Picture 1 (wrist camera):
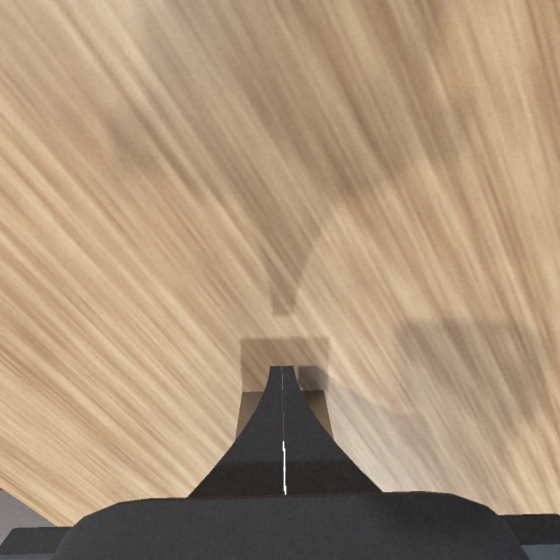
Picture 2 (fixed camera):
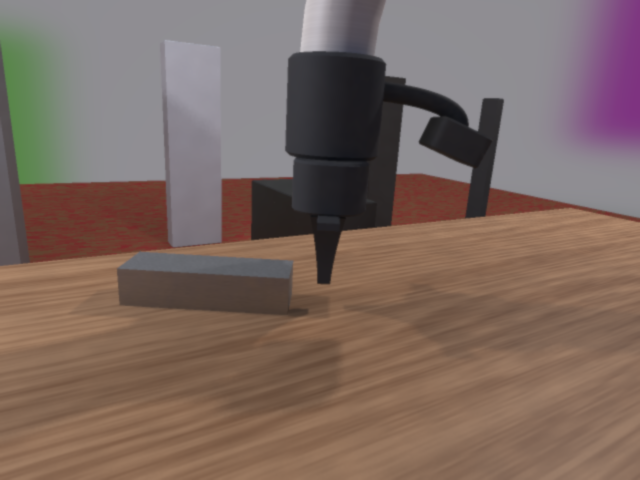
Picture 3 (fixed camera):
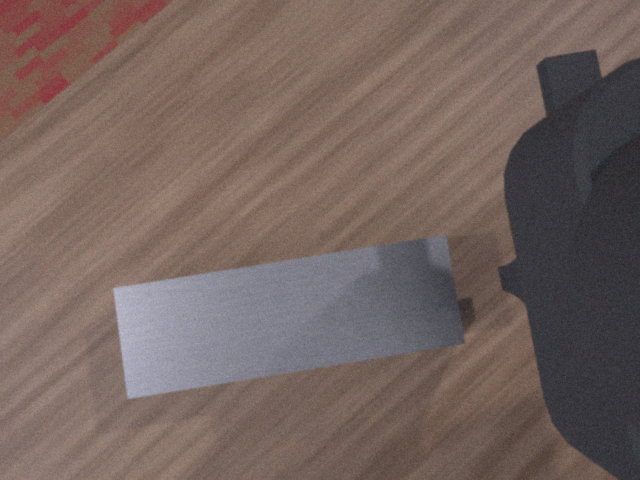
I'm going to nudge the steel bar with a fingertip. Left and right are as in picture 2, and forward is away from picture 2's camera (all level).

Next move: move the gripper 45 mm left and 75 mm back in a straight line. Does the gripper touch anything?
No.
